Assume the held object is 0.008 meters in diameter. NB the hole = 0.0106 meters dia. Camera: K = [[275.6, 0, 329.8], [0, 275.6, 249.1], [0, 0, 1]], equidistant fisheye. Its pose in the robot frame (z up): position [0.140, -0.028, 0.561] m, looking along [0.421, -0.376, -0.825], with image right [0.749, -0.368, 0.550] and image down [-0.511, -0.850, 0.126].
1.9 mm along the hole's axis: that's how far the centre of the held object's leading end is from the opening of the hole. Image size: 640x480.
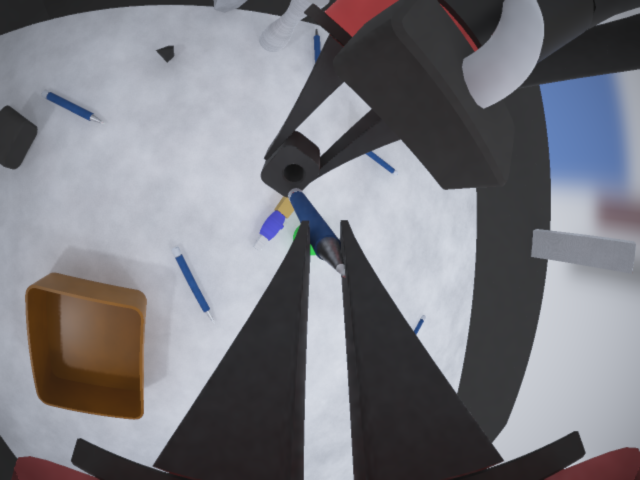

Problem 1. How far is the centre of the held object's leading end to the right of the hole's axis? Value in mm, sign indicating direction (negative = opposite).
+3

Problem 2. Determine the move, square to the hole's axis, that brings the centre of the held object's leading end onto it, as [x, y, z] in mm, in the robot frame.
[0.6, 10.3, 5.8]

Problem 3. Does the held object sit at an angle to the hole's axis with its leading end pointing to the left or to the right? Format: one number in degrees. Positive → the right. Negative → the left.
-9

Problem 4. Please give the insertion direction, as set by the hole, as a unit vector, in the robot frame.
[0.64, 0.35, -0.68]

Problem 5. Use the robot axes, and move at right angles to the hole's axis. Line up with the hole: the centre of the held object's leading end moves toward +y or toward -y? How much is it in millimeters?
+y, 10 mm

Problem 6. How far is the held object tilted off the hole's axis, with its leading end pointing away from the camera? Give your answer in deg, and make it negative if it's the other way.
+23

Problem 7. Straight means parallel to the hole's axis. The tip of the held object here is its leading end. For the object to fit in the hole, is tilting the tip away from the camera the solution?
No

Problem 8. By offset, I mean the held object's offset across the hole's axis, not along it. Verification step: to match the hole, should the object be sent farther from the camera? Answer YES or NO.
NO

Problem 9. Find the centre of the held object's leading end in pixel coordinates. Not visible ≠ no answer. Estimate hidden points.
[295, 195]

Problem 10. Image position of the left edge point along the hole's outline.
[283, 172]

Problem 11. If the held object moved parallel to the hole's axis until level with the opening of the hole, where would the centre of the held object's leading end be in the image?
[295, 193]
